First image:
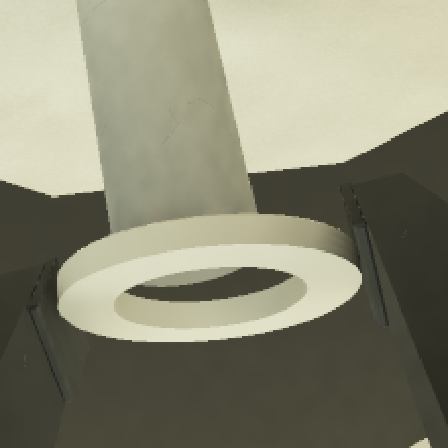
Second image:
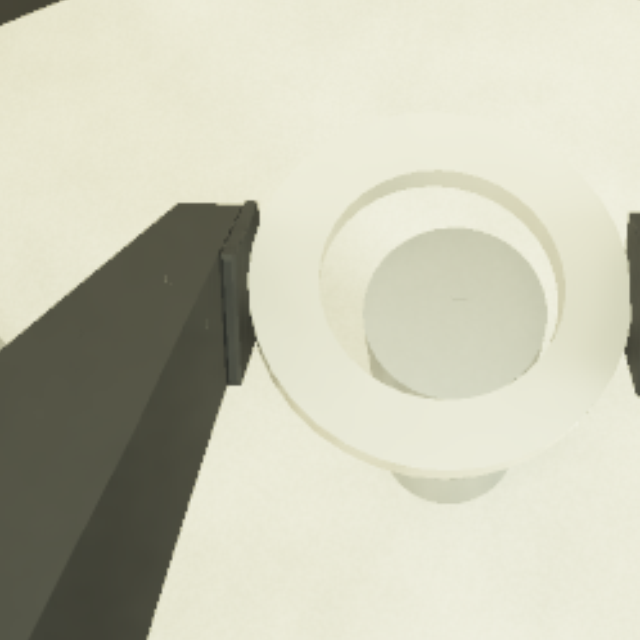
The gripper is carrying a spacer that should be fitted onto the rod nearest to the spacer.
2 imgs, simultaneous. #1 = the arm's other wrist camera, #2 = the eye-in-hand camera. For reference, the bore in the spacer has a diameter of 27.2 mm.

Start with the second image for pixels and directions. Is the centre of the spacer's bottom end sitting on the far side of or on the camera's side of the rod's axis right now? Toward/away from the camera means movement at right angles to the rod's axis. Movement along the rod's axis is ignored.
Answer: far side

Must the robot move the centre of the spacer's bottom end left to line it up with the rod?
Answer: no

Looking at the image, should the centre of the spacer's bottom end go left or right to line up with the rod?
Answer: right

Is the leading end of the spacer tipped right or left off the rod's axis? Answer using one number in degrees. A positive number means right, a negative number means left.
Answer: -5.6

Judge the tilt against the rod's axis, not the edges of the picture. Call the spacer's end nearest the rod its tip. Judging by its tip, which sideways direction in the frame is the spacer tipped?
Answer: Left
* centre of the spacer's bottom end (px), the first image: (208,272)
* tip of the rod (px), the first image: (191,258)
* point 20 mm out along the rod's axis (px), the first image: (218,394)
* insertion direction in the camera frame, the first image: [-0.20, -0.89, 0.42]
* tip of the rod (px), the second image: (455,311)
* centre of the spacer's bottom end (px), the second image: (439,294)
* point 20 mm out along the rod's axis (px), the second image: (459,239)
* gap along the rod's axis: 2.2 mm
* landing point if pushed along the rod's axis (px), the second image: (439,301)
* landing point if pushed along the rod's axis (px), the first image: (205,257)
